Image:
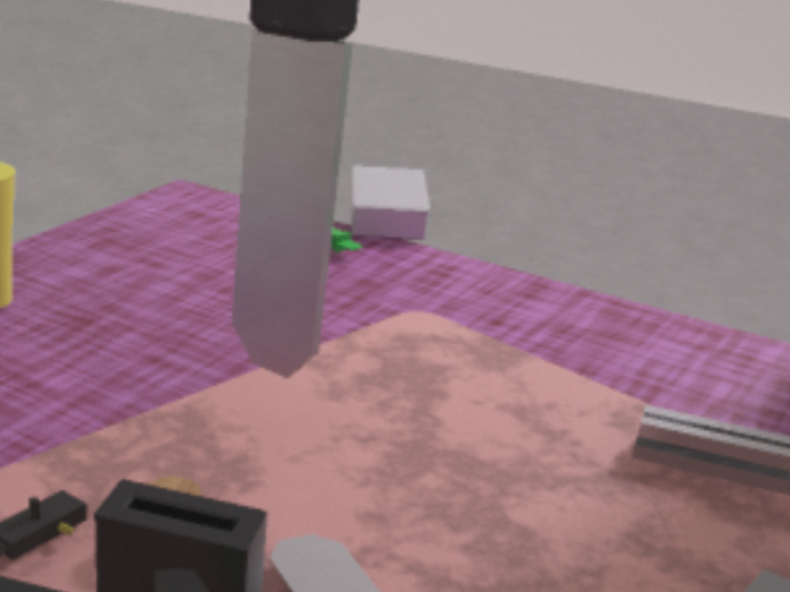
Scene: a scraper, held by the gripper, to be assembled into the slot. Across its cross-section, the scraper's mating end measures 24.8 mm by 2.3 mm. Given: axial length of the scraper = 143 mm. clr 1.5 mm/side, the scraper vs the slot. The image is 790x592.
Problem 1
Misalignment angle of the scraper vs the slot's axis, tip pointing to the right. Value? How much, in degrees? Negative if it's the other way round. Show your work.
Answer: Tip at (271, 370)
50 mm back along its center line: (290, 146)
If it were straight, that would be at (286, 150)
The difference has a component of 4.5 px to the right
At about 4.89 px/mm, that's 4.5 / 4.89 = 0.9 mm
Its top leans asin(0.9 / 50) = 1° that way, so its tip points to the left
Answer: -1

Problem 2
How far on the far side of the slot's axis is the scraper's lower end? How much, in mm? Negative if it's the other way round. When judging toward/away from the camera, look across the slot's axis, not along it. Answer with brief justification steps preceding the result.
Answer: Tip at (271, 370), slot at (181, 511)
Gap along the axis ≈ 43.4 mm
Pushed straight in, it lands at (259, 526)
Its miss has a component of 10.2 px nearer to the camera
Scale that way ≈ 2.26 px/mm
Offset = 10.2 / 2.26 = 4.5 mm
Answer: -4.5

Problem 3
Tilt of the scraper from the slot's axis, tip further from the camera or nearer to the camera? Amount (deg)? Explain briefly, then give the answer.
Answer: Tip at (271, 370)
50 mm back along its center line: (290, 146)
If it were straight, that would be at (286, 150)
The difference has a component of 5.3 px further from the camera
At about 1.44 px/mm, that's 5.3 / 1.44 = 3.7 mm
Its top leans asin(3.7 / 50) = 4° that way, so its tip points nearer to the camera
Answer: 4 degrees nearer

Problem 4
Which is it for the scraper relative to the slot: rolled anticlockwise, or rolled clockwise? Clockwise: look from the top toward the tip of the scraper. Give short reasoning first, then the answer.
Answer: Across its tip, its midline runs from (253, 362) to (288, 378)
Matched to the slot, that would run from (248, 366) to (294, 374)
So it's rolled about 27° clockwise
Answer: Clockwise

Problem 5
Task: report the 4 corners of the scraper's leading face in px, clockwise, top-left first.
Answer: (252, 363), (255, 362), (290, 377), (286, 378)

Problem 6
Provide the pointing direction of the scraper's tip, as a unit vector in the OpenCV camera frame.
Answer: [-0.04, 0.87, 0.49]

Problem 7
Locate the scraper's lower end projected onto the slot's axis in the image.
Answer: (185, 357)
